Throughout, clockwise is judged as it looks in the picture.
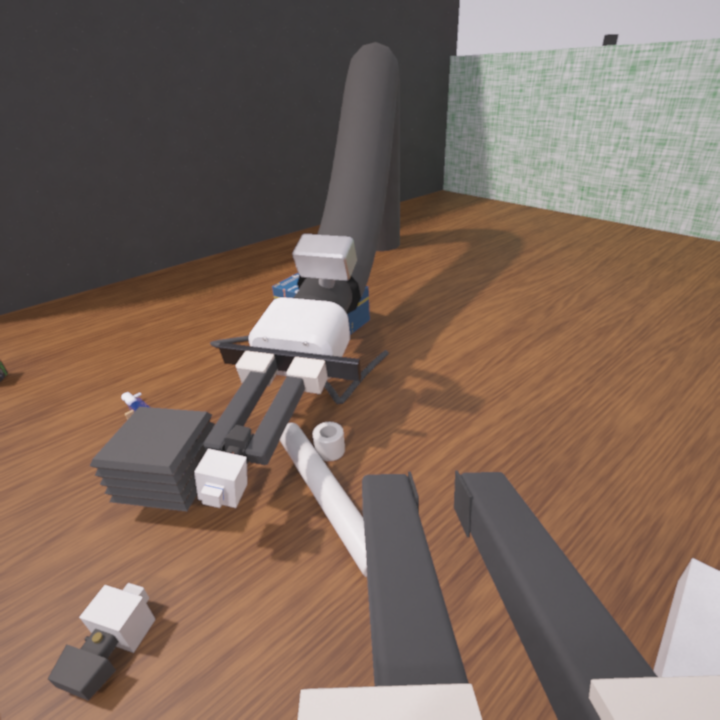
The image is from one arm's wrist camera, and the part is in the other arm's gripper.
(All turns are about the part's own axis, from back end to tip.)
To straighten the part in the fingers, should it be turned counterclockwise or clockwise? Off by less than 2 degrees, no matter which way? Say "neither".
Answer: counterclockwise
